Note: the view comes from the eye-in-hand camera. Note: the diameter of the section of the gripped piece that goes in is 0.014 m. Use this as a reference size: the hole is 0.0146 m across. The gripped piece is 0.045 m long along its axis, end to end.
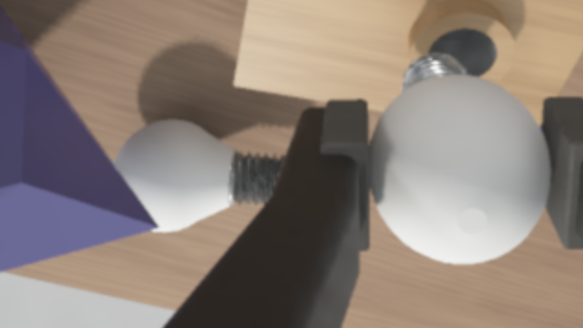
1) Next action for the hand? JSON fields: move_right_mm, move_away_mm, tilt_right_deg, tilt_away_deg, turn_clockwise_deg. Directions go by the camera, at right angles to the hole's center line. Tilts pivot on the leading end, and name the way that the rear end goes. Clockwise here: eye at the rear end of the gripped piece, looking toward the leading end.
{"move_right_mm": 6.5, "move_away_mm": -1.6, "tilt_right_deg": -4, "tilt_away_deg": 18, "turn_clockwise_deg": 0}
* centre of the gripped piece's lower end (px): [434, 82]
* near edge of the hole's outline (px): [458, 29]
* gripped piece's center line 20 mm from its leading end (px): [447, 130]
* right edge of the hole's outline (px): [497, 50]
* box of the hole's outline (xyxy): [427, 28, 497, 81]
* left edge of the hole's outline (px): [427, 61]
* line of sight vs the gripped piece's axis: 25°
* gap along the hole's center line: 5.1 mm
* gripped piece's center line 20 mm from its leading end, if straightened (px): [445, 160]
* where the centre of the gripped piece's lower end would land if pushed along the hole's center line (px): [432, 66]
